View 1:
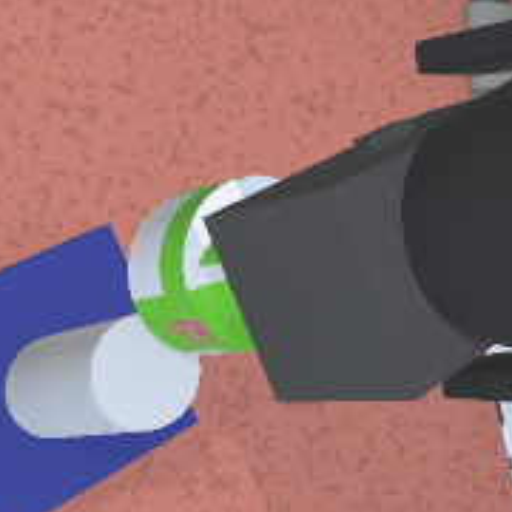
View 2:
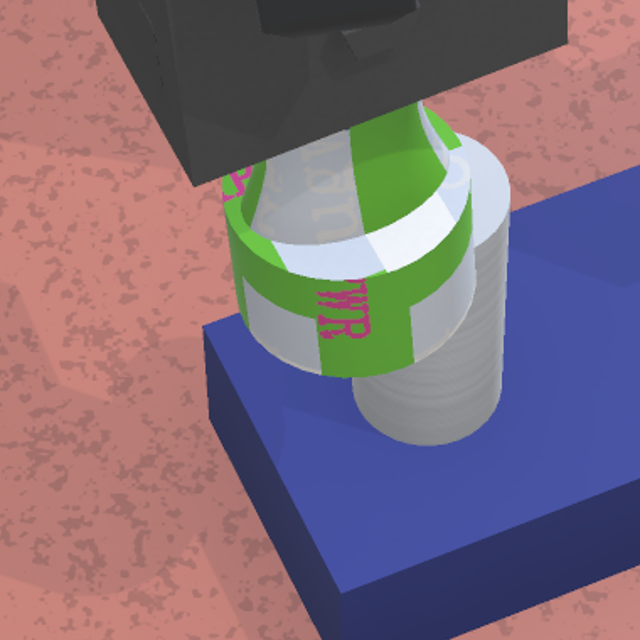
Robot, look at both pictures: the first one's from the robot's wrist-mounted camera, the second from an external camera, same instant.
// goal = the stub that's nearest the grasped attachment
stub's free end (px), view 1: (146, 371)
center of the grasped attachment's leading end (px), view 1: (203, 271)
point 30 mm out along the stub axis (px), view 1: (246, 354)
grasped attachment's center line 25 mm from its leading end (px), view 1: (296, 255)
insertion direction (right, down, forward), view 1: [-0.64, 0.24, 0.73]
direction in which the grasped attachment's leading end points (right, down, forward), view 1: [-0.68, 0.19, 0.71]
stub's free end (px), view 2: (430, 192)
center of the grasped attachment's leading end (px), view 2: (355, 283)
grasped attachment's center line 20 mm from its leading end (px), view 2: (343, 157)
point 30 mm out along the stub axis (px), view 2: (433, 9)
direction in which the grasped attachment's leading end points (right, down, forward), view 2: [0.08, 0.57, 0.82]
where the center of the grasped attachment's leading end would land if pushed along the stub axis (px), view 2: (355, 302)
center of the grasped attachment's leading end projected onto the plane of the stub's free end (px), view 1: (193, 274)

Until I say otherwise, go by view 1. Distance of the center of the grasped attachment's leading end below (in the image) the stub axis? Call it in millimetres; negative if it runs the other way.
-12.5

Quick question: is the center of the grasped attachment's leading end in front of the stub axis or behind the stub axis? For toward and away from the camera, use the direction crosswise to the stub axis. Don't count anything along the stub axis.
behind

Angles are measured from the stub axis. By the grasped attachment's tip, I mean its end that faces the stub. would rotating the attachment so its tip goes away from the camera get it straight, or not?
yes

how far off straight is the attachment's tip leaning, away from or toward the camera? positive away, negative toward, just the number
-3°

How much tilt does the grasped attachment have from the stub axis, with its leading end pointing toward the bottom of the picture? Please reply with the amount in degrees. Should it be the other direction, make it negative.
-3

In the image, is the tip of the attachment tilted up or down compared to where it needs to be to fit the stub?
up

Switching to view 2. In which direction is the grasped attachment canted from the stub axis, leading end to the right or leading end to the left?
right

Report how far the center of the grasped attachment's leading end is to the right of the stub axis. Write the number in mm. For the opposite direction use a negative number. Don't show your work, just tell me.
-7.7

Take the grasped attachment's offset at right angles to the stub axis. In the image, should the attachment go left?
No
